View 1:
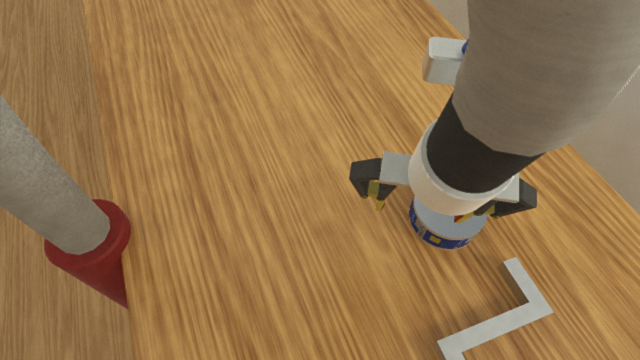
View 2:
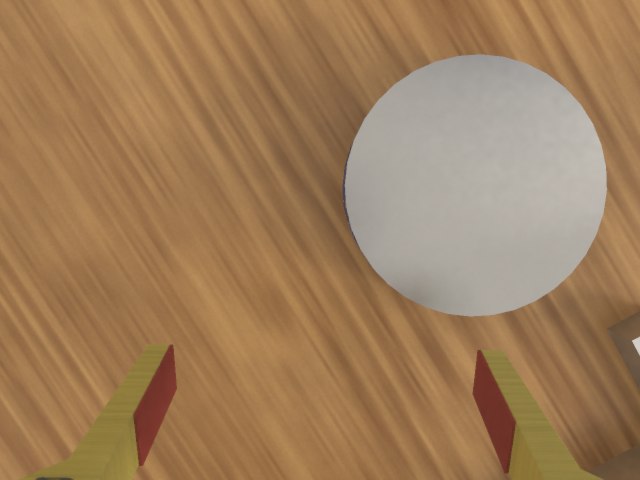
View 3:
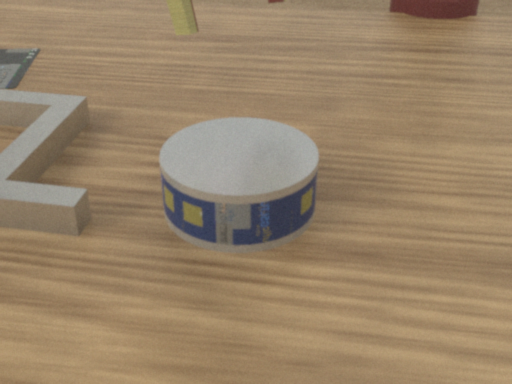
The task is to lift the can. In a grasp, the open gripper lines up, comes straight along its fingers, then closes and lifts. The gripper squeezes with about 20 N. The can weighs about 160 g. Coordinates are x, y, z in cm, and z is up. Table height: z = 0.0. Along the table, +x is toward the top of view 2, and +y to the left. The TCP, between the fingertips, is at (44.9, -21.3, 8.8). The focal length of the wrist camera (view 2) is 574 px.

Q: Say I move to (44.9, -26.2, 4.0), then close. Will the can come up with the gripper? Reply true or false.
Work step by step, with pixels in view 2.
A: Open fingertips: (365, 323) and (589, 327)
Their height above the table: 4.0 cm
Way in: clear.
Between the pads: nothing. They close 0.5 cm short of it.
Answer: false
